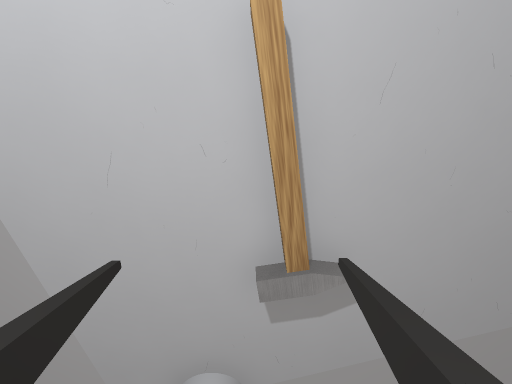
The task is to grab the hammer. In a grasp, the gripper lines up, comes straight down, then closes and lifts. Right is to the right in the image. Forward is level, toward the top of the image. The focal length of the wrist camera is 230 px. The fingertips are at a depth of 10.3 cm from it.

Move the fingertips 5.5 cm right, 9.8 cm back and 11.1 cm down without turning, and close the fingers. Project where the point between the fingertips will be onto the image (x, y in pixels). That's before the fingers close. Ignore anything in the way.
(296, 285)

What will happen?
It slips out as the fingers close.
